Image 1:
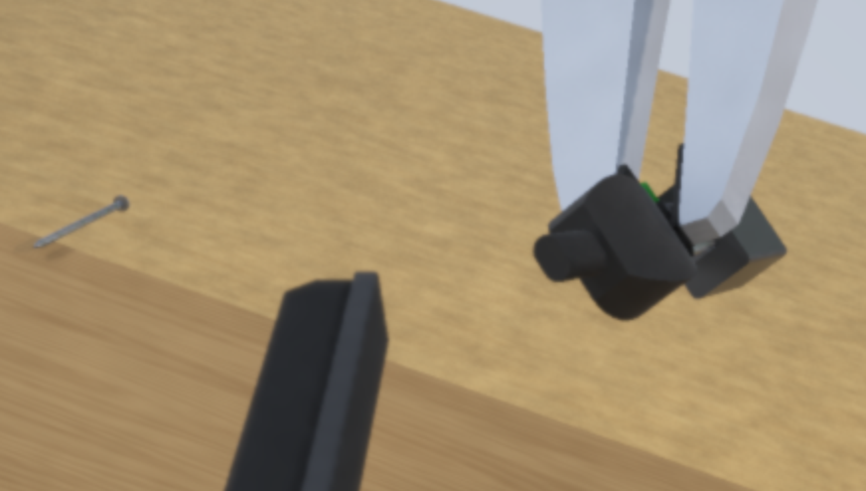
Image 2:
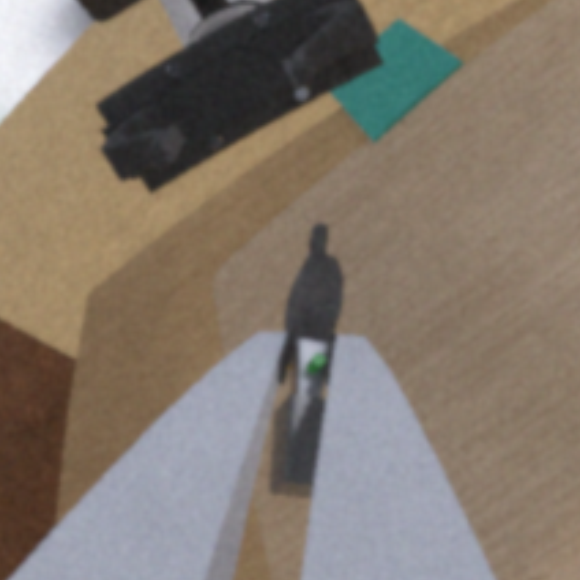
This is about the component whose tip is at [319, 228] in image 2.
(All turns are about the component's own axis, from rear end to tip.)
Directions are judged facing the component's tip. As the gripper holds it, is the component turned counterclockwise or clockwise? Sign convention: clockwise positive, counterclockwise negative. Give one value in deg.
-19

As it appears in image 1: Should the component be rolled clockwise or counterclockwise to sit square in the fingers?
clockwise

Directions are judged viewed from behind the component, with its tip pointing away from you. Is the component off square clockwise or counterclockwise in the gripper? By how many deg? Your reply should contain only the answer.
clockwise, 19°

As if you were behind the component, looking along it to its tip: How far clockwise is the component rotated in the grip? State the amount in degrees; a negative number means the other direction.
19
